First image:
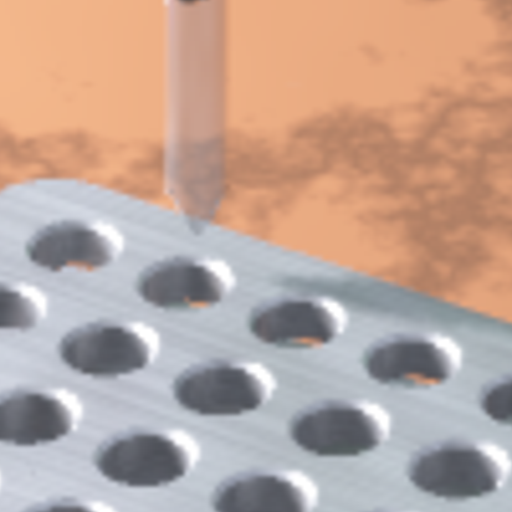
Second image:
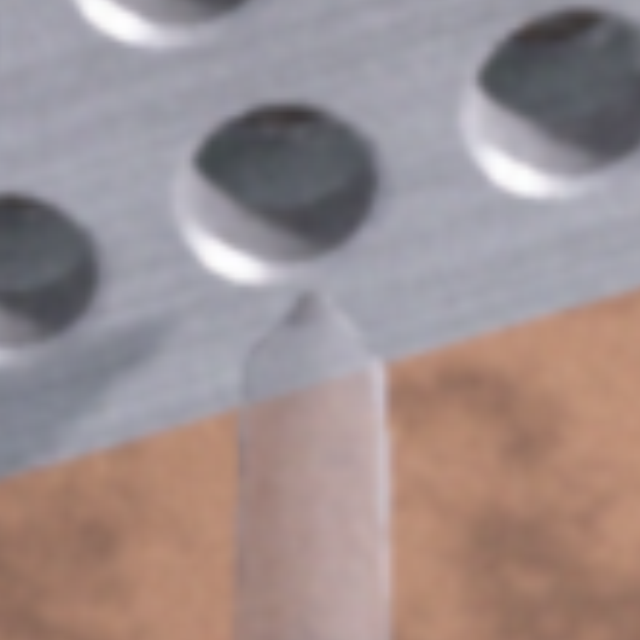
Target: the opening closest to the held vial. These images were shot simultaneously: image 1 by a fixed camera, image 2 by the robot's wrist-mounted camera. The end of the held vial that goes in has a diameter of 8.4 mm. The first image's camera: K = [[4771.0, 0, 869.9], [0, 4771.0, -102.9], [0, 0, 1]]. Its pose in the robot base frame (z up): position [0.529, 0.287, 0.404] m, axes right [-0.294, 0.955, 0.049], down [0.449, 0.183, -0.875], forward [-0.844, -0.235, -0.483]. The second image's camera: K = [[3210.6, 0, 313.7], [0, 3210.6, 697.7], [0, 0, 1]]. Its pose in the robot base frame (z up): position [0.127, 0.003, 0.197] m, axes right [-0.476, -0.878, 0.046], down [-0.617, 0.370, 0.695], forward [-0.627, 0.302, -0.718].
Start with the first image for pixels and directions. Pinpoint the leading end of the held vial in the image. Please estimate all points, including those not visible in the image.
(197, 230)
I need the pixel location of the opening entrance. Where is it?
(184, 283)
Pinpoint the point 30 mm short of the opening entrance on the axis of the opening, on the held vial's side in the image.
(179, 97)
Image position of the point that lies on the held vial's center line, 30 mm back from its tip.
(196, 48)
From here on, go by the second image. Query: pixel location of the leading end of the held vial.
(312, 305)
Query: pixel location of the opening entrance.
(282, 194)
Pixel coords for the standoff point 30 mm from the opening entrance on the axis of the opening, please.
(303, 518)
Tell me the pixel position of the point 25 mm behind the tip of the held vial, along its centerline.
(312, 579)
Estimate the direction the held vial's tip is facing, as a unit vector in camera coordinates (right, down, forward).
[0.00, -0.68, 0.73]
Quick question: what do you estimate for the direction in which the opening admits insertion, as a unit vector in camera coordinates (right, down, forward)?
[-0.05, -0.69, 0.72]
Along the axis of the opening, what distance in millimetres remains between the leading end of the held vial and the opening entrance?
6 mm
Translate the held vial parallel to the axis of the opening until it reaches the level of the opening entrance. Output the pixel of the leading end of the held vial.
(307, 242)
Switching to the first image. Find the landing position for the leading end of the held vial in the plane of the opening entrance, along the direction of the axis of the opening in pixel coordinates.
(198, 268)
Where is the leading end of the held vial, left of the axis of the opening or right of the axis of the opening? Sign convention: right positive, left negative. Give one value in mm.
2
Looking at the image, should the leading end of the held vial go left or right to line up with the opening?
left
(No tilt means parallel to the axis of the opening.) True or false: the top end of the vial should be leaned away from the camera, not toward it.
True
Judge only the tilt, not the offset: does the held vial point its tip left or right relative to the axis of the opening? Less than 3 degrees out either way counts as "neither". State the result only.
neither
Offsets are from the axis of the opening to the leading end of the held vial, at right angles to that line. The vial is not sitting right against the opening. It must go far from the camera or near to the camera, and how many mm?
Near to the camera, by 3 mm.
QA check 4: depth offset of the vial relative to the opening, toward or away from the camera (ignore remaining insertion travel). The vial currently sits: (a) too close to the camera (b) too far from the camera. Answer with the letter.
b
